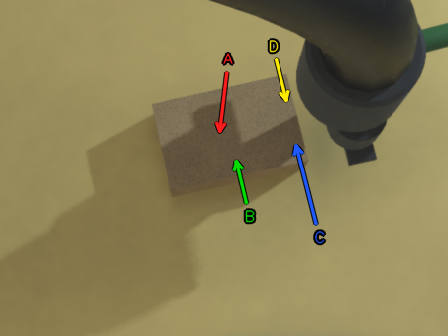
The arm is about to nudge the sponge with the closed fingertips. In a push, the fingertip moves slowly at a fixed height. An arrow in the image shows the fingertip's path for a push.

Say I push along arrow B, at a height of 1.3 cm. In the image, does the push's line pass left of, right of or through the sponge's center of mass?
Through it

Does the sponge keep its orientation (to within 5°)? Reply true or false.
true
